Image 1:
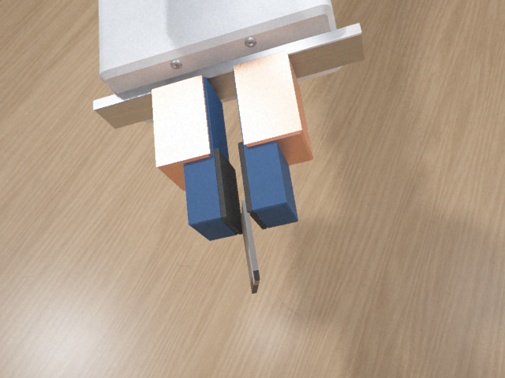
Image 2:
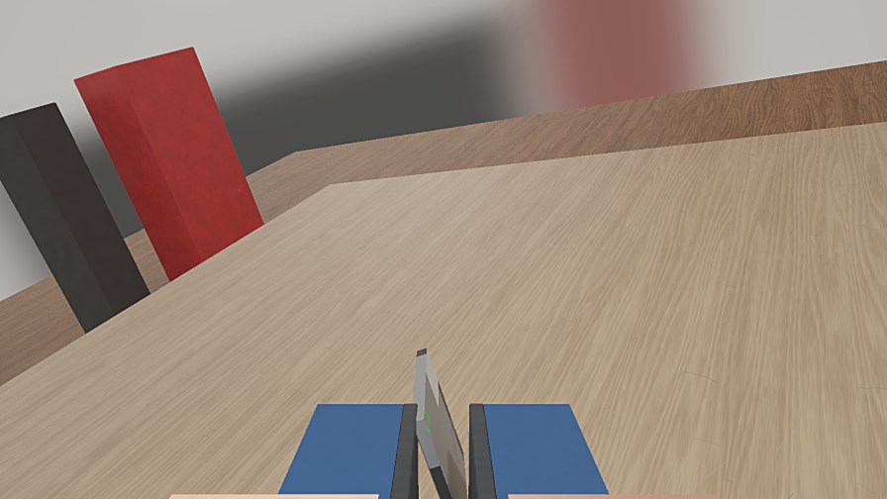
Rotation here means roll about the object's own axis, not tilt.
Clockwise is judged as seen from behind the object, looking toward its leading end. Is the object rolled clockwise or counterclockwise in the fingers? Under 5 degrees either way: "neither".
Counterclockwise
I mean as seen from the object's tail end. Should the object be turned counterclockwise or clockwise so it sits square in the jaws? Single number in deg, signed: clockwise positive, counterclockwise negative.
+18
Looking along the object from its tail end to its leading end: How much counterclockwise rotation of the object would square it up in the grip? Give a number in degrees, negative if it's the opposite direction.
-18
